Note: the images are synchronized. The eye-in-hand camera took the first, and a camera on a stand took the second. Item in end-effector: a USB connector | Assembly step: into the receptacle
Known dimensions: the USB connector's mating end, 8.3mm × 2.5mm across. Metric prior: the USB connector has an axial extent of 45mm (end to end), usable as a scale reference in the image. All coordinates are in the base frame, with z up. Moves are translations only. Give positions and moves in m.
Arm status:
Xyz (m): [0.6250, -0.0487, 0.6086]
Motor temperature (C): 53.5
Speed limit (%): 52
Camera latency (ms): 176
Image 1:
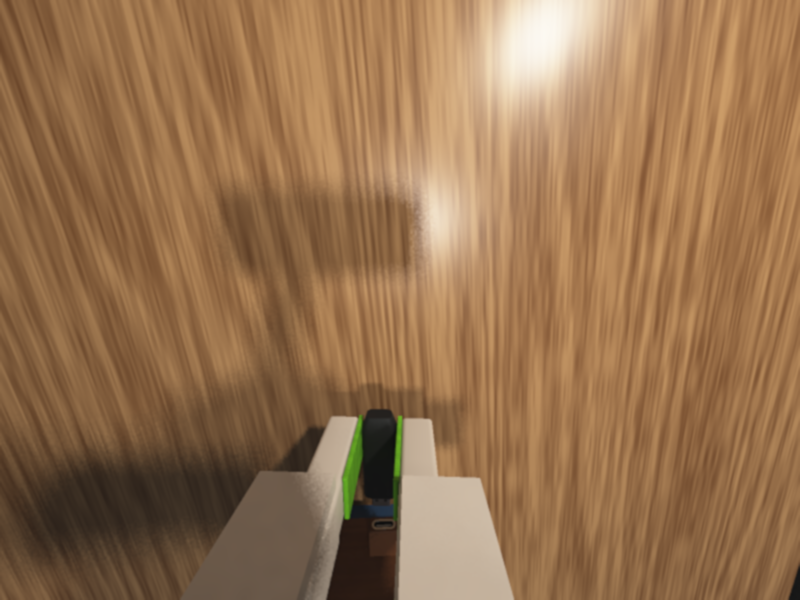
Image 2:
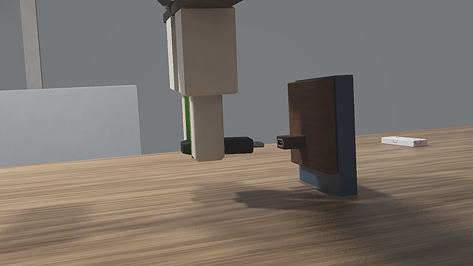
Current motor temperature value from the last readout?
53.5 C
